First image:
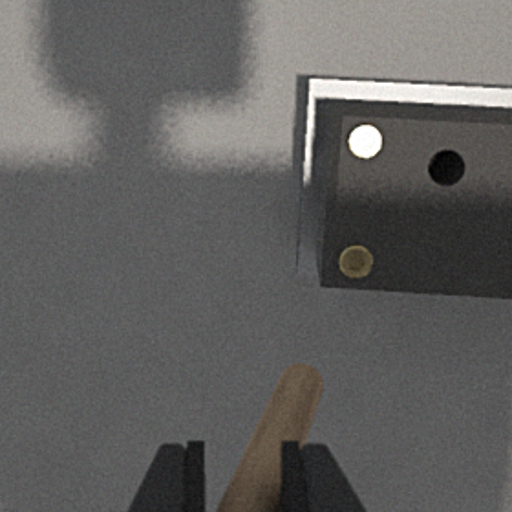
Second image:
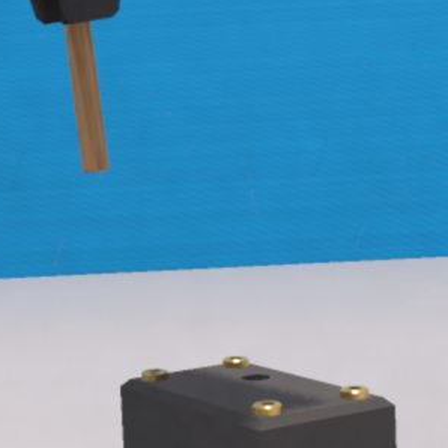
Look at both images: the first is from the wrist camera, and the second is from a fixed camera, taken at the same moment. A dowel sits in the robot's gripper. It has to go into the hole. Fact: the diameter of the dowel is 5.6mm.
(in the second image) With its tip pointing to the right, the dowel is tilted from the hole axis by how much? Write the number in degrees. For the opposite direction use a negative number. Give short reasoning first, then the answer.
Tip at (96, 171)
30 mm back along its center line: (78, 30)
If it were straight, that would be at (88, 27)
The difference has a component of 11.7 px to the left
At about 4.77 px/mm, that's 11.7 / 4.77 = 2.5 mm
Its rear end leans asin(2.5 / 30) = 5° that way, so its tip points to the right
Answer: +5
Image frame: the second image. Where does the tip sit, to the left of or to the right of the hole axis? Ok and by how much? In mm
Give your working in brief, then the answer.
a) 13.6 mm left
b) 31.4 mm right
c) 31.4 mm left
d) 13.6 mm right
Tip at (96, 171), hole at (255, 377)
Gap along the axis ≈ 44.0 mm
Pushed straight in, it lands at (107, 376)
Its miss has a component of 148.3 px to the left
Scale that way ≈ 4.73 px/mm
Offset = 148.3 / 4.73 = 31.4 mm
Answer: c
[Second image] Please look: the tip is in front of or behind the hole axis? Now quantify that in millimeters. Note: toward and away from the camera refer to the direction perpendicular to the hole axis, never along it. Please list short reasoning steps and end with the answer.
The second image: tip at (96, 171), hole at (255, 377)
The first image: tip at (301, 384), hole at (446, 168)
Let g be the gap along the axis, d the offset away from the second image's camera, and s the offset to the right in the second image
s ≈ -31.4 mm
In the second image it looks 44.6 mm out along the axis: 0.98 g + 0.2 d + 0.01 s = 44.6
In the first image it looks 2.5 mm out along the axis: 0.22 g - 0.97 d - 0.06 s = 2.5
Solving: g = 43.9 mm, d = 9.3 mm
Answer: 9.3 mm behind
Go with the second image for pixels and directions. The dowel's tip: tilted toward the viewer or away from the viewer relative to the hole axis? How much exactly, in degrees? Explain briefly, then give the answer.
If it were straight, the dowel would be seen about 87° from end-on
It's seen about 95° from end-on
Its rear end leans 95 - 87 = 8° away from the viewer, so its tip points toward the viewer
Answer: 8° toward
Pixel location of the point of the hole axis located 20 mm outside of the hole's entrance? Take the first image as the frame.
(470, 186)
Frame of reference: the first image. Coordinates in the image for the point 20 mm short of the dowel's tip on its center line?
(274, 449)
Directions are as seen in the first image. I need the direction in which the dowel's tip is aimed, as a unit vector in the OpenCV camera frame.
[0.22, -0.17, 0.96]
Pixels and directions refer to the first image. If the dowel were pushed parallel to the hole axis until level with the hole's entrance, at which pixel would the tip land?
(295, 292)
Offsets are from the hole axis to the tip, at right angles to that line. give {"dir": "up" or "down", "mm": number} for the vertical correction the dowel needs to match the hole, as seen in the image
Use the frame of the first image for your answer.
{"dir": "up", "mm": 21.5}
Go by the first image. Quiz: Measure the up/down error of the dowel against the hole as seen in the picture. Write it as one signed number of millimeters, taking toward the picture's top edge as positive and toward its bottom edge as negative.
-21.5 mm
